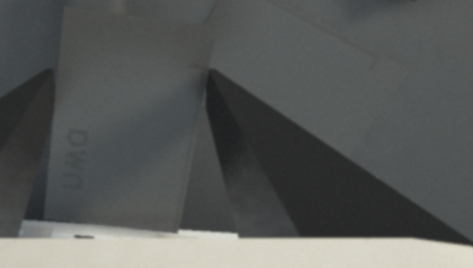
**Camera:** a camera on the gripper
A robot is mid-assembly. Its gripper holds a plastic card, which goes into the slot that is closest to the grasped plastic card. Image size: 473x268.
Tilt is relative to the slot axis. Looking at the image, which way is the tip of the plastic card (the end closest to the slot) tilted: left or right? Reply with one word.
left
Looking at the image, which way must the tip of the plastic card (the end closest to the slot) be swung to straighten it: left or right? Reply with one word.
right
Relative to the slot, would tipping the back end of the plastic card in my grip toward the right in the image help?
No
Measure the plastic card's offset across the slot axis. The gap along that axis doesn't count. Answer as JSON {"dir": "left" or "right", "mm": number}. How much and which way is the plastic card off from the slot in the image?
{"dir": "left", "mm": 3.5}
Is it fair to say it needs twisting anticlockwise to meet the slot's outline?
No
